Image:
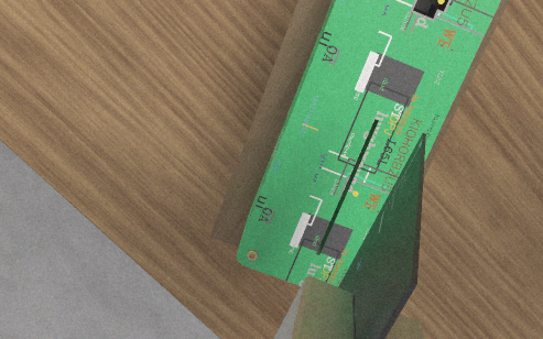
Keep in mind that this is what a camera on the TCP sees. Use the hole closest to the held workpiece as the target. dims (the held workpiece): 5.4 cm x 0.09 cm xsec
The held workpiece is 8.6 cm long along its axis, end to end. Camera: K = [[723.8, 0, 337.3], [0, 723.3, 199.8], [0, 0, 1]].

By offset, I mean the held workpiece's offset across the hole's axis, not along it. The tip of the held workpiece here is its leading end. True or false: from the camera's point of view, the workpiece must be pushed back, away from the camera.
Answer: True
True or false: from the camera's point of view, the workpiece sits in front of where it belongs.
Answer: True
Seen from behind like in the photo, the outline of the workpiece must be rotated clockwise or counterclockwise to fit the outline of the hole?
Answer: counterclockwise
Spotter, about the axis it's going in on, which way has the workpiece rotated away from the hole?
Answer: Clockwise
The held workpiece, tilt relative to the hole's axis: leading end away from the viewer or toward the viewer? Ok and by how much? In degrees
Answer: 3° away
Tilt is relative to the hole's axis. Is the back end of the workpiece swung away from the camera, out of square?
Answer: No
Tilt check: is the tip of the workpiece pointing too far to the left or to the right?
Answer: right
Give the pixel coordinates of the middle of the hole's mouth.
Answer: x=346, y=189
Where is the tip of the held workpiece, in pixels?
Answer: x=374, y=224
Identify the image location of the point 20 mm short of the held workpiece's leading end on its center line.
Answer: x=367, y=254
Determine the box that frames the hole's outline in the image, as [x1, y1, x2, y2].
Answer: [316, 121, 377, 253]
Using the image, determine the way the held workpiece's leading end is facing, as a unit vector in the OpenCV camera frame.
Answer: [0.13, -0.32, 0.94]
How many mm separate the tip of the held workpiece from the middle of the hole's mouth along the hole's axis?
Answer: 66.6 mm
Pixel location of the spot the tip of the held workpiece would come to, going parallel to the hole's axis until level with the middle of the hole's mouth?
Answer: x=365, y=147
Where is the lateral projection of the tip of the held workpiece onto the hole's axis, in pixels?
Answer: x=349, y=278
